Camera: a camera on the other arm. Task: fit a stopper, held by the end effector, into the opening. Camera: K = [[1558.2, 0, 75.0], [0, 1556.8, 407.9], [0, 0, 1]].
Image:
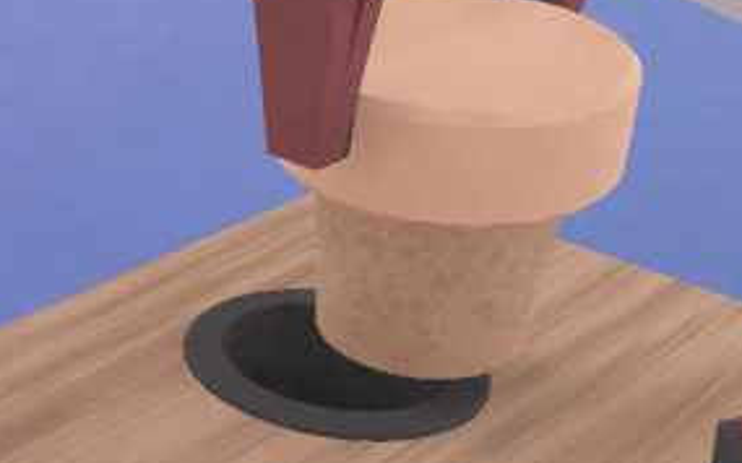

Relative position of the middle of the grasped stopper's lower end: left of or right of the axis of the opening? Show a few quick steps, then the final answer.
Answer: Bottom at [420, 322], opening at [336, 353]
Gap along the axis ≈ 4.0 mm
Pushed straight in, it lands at [413, 357]
Its miss has a component of 76.1 px right
Scale that way ≈ 9.8 px/mm
Offset = 76.1 / 9.8 = 7.8 mm
Answer: right
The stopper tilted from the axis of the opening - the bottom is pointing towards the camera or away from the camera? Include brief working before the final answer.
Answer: If it were straight, the stopper would be seen about 65° from end-on
It's seen about 60° from end-on
Its upper end leans 65 - 60 = 5° towards the camera, so its bottom points away from the camera
Answer: away
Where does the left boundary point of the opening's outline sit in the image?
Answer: [223, 334]
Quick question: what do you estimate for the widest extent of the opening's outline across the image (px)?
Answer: 234
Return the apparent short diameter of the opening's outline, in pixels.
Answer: 103
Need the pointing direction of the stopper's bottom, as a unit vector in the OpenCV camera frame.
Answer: [0.01, 0.83, 0.56]
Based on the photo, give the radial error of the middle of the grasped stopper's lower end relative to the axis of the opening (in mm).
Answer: 8.1
